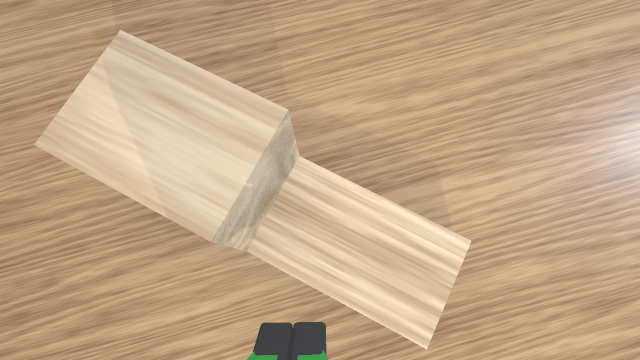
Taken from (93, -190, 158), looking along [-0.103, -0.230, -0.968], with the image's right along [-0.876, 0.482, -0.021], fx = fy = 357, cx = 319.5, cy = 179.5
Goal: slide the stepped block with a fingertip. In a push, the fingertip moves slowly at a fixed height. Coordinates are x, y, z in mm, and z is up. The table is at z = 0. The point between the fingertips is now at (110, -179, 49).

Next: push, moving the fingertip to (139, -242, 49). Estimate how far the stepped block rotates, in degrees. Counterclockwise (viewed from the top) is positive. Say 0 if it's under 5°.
0
